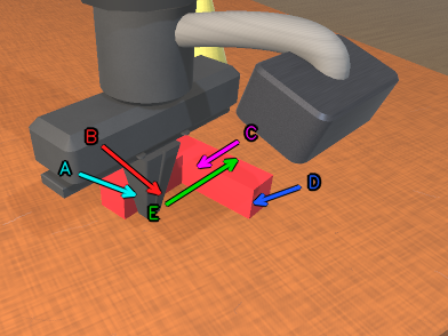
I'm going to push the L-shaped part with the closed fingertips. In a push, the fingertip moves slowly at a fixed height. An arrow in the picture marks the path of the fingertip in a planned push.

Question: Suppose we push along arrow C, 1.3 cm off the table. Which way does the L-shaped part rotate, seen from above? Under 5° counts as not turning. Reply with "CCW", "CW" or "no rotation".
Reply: no rotation

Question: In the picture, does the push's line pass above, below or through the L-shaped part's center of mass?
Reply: Through it

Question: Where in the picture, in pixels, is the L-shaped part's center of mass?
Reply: (184, 175)

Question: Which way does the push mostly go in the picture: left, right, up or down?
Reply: left
